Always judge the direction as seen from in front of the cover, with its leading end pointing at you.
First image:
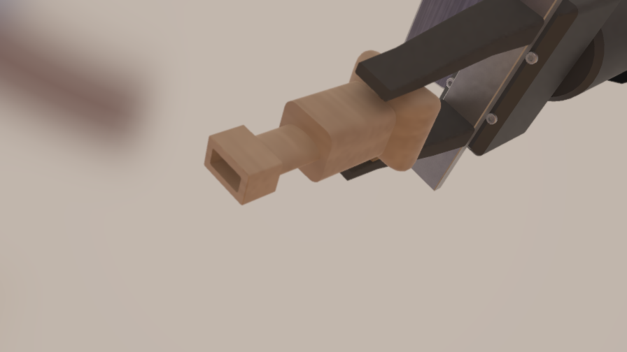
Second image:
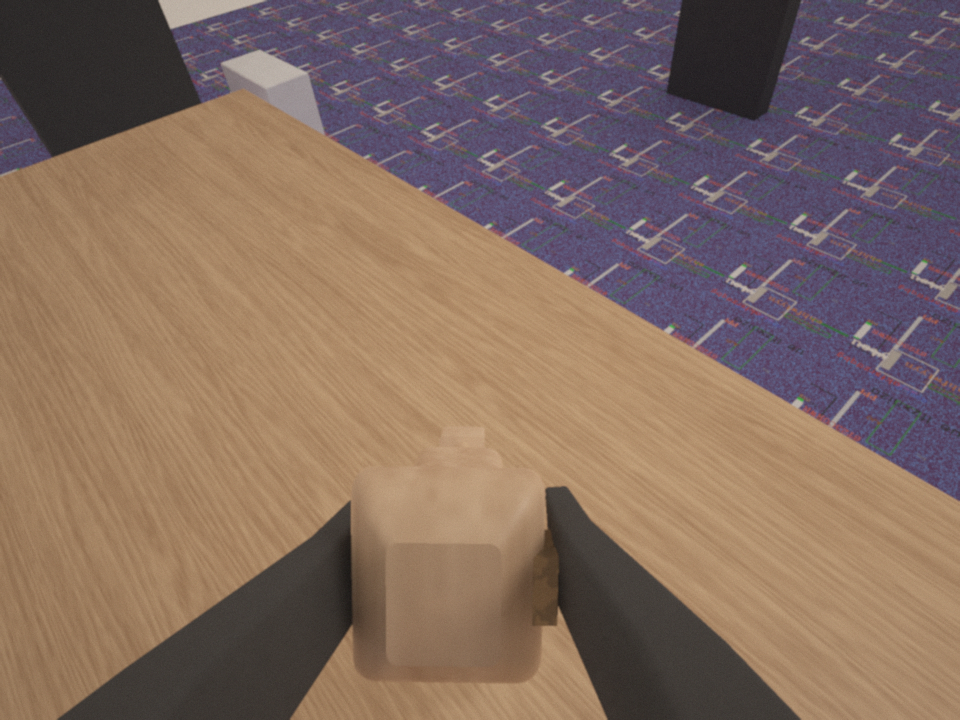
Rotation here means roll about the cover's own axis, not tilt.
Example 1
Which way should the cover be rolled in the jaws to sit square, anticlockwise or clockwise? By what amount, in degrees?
Clockwise, 5 deg
